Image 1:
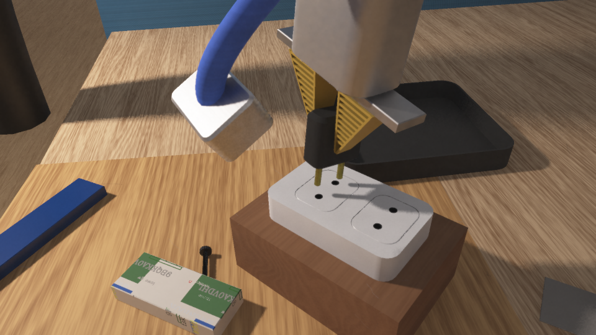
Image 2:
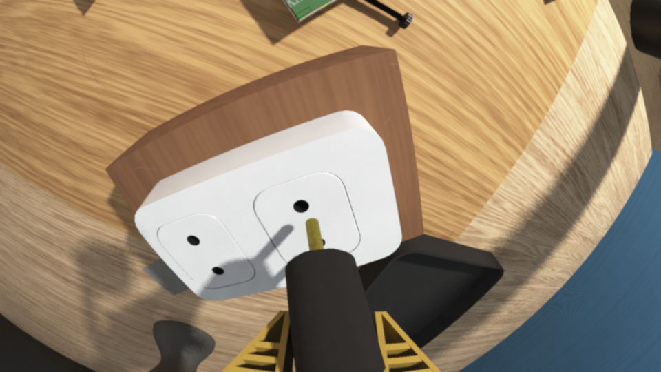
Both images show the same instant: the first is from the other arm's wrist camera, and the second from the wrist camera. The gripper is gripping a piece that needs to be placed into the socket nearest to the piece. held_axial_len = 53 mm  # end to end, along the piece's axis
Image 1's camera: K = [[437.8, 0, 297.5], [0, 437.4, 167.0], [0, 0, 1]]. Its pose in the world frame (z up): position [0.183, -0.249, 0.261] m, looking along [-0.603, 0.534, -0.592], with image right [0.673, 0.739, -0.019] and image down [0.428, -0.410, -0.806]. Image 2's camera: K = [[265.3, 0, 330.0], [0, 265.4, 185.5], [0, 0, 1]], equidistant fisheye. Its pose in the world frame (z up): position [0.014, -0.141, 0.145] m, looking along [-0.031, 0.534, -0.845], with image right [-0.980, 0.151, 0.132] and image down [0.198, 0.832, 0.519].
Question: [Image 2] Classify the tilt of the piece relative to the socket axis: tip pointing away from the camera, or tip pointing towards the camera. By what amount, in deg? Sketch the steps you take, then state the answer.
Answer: If it were straight, the piece would be seen about 43° from end-on
It's seen about 51° from end-on
Its back end leans 51 - 43 = 8° away from the camera, so its tip points towards the camera
=> Towards, 8°
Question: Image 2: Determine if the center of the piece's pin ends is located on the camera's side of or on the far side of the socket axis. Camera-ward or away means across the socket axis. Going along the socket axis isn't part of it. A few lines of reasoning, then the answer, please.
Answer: Image 2: tip at (312, 239), socket at (310, 226)
Image 1: tip at (328, 181), socket at (327, 189)
Let g be the gap along the axis, d the offset away from image 2's camera, and s the offset to the right in image 2
s ≈ 0.3 mm
In image 2 it looks 5.0 mm out along the axis: 0.64 g + 0.76 d = 5.0
In image 1 it looks 0.7 mm across the axis (right is positive): 0.77 d - 0.64 s = 0.7
Solving: g = 6.4 mm, d = 1.2 mm
=> Far side
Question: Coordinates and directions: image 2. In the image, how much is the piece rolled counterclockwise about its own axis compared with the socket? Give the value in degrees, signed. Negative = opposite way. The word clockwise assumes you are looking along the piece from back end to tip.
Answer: -16
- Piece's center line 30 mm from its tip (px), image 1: (333, 142)
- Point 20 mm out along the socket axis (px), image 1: (327, 166)
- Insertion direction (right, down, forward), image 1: [0.02, 0.81, 0.59]
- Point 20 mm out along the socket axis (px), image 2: (314, 266)
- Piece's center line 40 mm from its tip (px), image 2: (332, 351)
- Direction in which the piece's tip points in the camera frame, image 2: [-0.17, -0.63, 0.76]
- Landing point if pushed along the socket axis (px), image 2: (311, 228)
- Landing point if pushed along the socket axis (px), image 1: (328, 188)
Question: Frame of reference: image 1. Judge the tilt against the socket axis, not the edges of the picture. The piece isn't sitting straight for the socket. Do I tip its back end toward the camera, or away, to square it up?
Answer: Toward
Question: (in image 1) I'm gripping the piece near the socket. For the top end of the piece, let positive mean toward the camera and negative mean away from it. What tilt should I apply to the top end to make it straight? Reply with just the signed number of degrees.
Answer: 7
